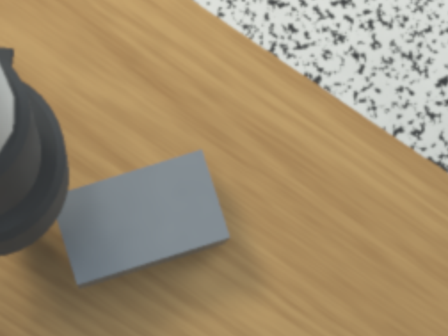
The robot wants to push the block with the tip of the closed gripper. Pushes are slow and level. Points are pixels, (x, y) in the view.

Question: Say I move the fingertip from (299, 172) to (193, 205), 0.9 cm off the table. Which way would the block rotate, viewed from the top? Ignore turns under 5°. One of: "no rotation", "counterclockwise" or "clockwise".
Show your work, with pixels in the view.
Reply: In the view, it goes mostly left.
The center of mass is at (139, 220).
The push's line passes through the center of mass.
Pushing left, through the center of mass, slides it with almost no turn.
Answer: no rotation
